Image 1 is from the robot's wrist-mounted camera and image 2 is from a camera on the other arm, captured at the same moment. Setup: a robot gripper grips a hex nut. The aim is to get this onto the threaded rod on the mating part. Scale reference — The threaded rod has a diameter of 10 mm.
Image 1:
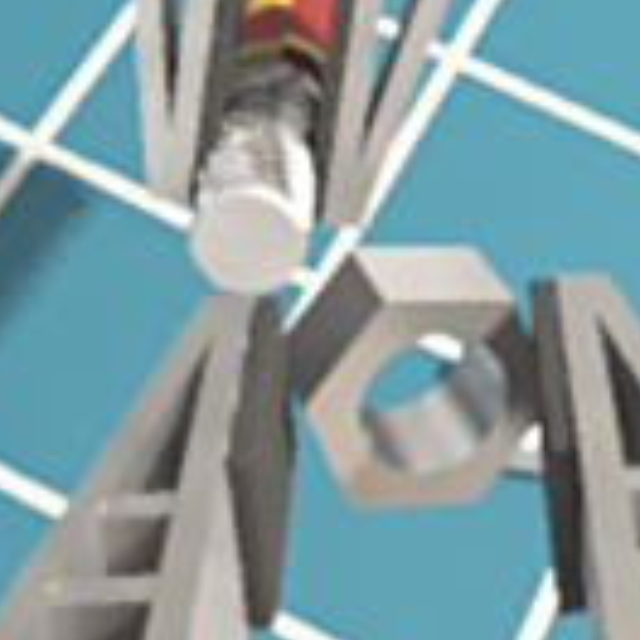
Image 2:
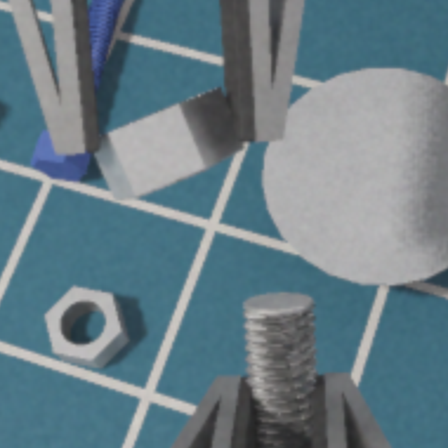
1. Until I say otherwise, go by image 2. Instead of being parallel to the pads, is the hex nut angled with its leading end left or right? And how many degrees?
right, 19°

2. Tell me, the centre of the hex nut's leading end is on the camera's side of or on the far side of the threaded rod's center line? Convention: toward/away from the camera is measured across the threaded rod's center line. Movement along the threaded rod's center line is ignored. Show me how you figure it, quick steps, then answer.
Image 2: leading end at (179, 175), threaded rod at (278, 300)
Image 1: leading end at (393, 344), threaded rod at (247, 243)
Let g be the gap along the axis, d the offset away from image 2's camera, and s the offset to the right in image 2
s ≈ -12.1 mm
In image 2 it looks 16.8 mm out along the axis: 0.97 g + 0.25 d + 0.01 s = 16.8
In image 1 it looks 5.2 mm out along the axis: 0.44 g + 0.89 d + 0.13 s = 5.2
Solving: g = 17.7 mm, d = -1.2 mm
Answer: camera's side

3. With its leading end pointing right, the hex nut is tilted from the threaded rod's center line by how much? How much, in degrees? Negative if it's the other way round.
19
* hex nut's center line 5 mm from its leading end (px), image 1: (415, 379)
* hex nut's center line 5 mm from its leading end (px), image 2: (164, 139)
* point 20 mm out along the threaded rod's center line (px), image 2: (271, 152)
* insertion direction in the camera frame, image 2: [0.05, 0.97, 0.23]
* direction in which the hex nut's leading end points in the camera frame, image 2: [0.38, 0.90, 0.21]
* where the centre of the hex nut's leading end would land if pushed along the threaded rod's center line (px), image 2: (189, 308)
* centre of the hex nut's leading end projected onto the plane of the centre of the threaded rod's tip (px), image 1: (396, 237)

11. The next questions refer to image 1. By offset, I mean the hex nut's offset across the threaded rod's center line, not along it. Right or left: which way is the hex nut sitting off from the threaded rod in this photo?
right
